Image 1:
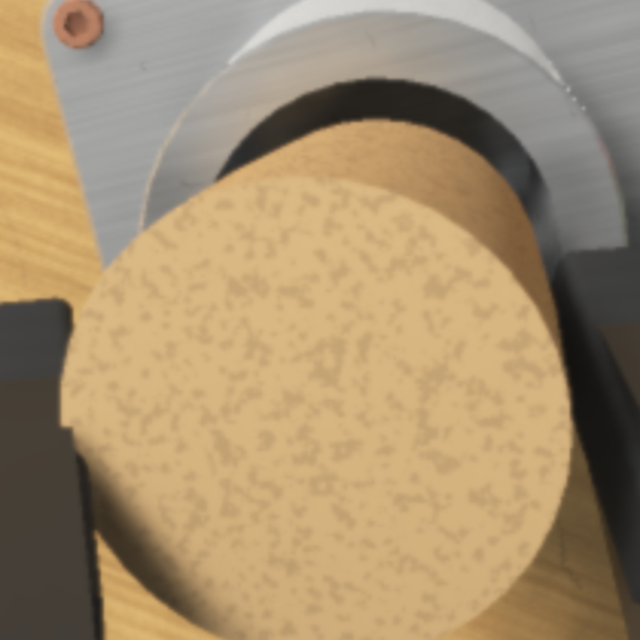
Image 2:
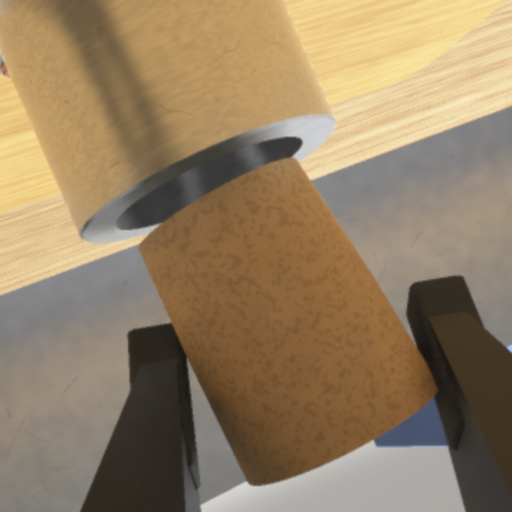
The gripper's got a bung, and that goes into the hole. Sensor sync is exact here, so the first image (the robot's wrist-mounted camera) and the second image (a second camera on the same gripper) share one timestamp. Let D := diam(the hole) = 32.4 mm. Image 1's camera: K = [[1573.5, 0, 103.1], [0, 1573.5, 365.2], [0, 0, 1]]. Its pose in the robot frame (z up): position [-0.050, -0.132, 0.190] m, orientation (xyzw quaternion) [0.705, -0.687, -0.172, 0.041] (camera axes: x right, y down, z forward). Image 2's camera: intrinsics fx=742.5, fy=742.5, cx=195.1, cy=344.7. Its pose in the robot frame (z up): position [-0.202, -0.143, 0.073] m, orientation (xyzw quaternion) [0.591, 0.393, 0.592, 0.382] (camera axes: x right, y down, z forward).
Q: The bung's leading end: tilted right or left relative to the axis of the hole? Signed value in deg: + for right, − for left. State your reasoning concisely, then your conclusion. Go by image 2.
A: Leading end at [217, 206]
30 mm back along its center line: [308, 373]
If it were straight, that would be at [293, 381]
The difference has a component of 16.8 px right
At about 6.4 px/mm, that's 16.8 / 6.4 = 2.6 mm
Its rear end leans asin(2.6 / 30) = 5° that way, so its leading end points left
Answer: -5

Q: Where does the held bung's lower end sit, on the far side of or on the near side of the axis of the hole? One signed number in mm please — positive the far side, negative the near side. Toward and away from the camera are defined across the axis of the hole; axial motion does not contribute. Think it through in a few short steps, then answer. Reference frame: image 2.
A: Image 2: leading end at [217, 206], hole at [208, 186]
Image 1: leading end at [375, 279], hole at [375, 257]
Let g be the gap along the axis, d the offset away from image 2's camera, and s the offset to the right in image 2
s ≈ 0.0 mm
In image 2 it looks 3.4 mm out along the axis: 0.98 g + 0.19 d = 3.4
In image 1 it looks 1.9 mm out along the axis: 0.23 g - 0.96 d + 0.16 s = 1.9
Solving: g = 3.7 mm, d = -1.1 mm
Answer: -1.1
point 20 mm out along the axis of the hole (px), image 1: [369, 316]
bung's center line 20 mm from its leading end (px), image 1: [345, 342]
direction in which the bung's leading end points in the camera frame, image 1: [0.27, -0.29, 0.92]
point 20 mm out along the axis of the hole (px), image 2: [258, 301]
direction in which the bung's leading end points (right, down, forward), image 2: [-0.48, -0.88, 0.01]
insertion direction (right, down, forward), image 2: [-0.40, -0.92, 0.01]
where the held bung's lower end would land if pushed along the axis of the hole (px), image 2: [208, 185]
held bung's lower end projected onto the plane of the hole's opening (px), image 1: [376, 270]
